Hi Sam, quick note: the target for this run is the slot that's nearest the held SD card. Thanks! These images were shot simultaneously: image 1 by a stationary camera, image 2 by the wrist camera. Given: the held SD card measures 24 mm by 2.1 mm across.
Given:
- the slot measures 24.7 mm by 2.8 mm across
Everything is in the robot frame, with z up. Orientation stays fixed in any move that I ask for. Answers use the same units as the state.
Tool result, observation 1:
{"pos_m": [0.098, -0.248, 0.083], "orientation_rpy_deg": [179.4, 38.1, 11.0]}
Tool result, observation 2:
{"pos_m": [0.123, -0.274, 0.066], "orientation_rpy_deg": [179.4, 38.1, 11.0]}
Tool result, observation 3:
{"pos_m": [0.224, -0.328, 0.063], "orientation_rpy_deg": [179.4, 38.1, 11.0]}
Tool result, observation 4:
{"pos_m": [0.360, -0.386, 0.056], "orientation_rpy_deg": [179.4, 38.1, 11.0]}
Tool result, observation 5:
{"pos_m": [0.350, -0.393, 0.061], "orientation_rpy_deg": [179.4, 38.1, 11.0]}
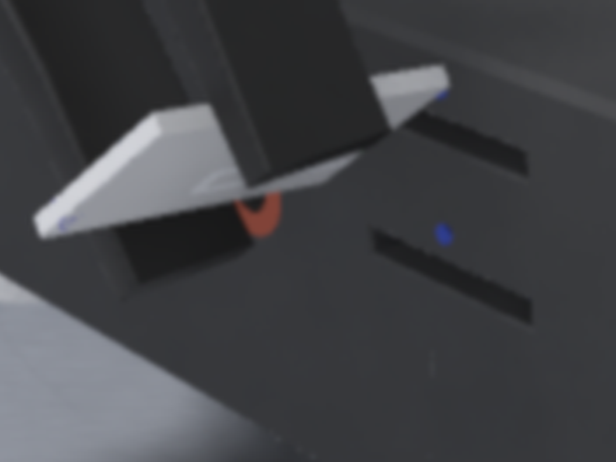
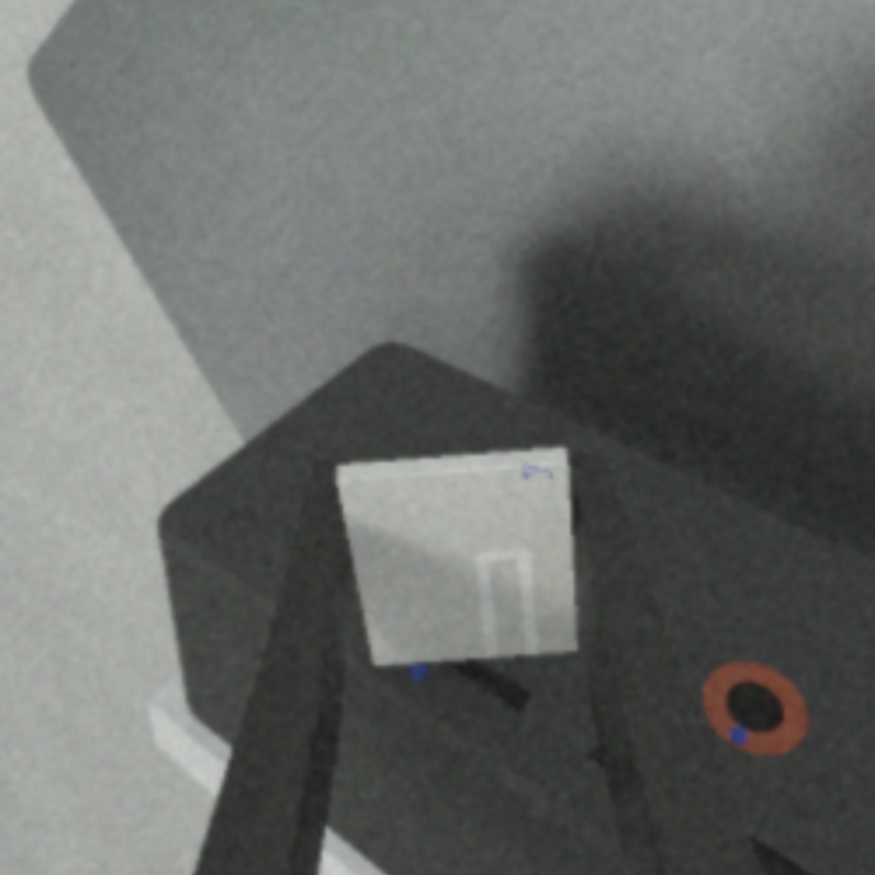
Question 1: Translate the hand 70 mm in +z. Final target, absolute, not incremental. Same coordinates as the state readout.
[0.350, -0.393, 0.131]

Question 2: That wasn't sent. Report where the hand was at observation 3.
[0.224, -0.328, 0.063]
